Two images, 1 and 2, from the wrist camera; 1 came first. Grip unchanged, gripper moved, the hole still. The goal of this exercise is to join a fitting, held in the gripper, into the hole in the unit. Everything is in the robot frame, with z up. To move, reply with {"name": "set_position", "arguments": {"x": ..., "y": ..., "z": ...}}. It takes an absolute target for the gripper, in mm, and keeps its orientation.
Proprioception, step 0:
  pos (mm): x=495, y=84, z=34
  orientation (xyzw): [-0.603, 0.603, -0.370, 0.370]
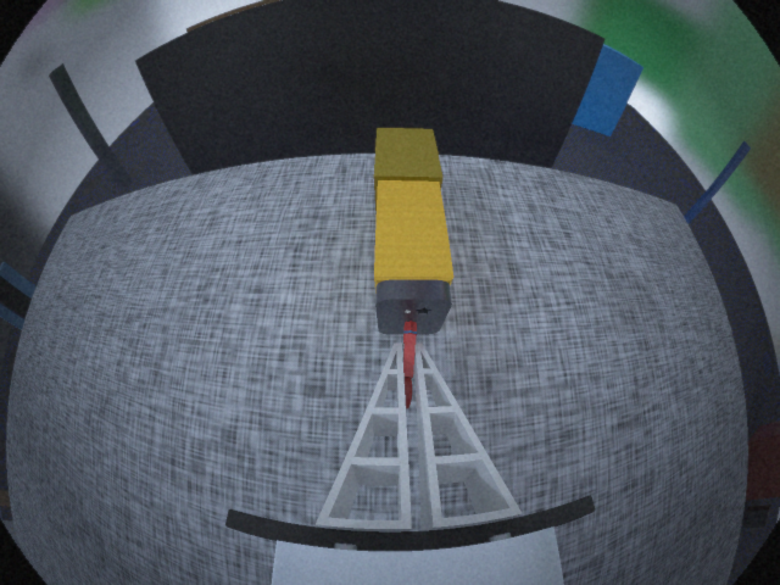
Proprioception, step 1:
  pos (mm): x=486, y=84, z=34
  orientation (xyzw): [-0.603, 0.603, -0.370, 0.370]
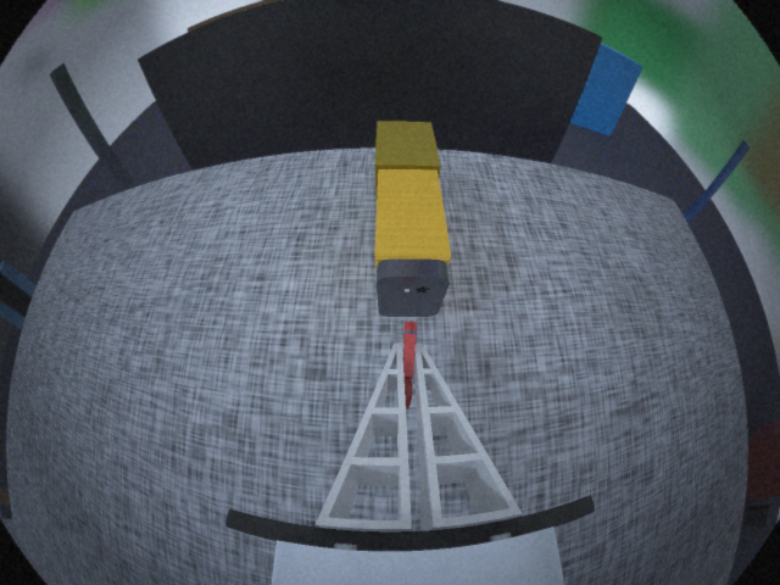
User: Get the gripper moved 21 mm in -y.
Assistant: {"name": "set_position", "arguments": {"x": 486, "y": 63, "z": 34}}

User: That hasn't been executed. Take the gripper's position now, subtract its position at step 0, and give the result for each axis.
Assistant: x=-9, y=0, z=0
